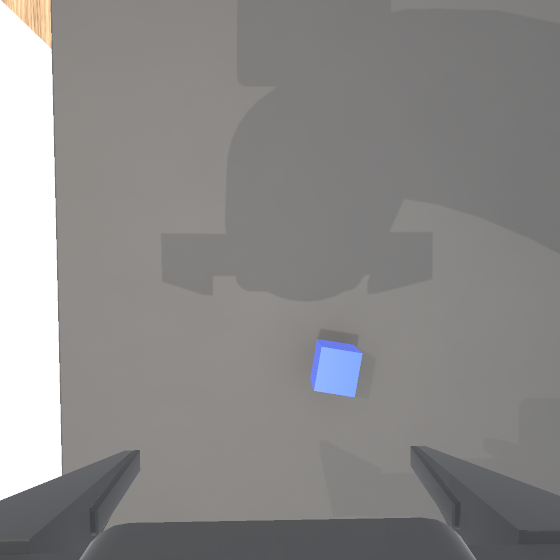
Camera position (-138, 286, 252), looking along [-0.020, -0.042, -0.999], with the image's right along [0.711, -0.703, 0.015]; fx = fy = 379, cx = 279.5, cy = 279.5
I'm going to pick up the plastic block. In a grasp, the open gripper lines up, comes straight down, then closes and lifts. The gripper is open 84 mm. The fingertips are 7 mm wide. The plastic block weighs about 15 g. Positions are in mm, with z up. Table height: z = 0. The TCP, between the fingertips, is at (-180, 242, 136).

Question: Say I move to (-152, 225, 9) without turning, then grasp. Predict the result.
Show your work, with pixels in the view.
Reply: Open fingertips: (259, 346) and (389, 344)
Their height above the table: 9 mm
Way in: clear.
The fingers overlap it by 15 mm from their tips.
Width at the pads: 24 mm
Once gripped, the pads press on it head-on.
Weight: about 15 g
Center of mass: (335, 366), 13 mm horizontally from the middle of where it's gripped
The pads can hold that.
Answer: It's held firmly, and lifts cleanly.

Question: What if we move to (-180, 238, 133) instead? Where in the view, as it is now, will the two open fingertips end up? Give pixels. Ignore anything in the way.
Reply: (152, 463) and (415, 459)

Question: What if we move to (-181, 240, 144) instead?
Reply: (132, 482) and (421, 477)

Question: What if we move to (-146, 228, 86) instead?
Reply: (258, 369) and (446, 367)

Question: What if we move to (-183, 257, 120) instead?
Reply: (120, 412) and (358, 409)
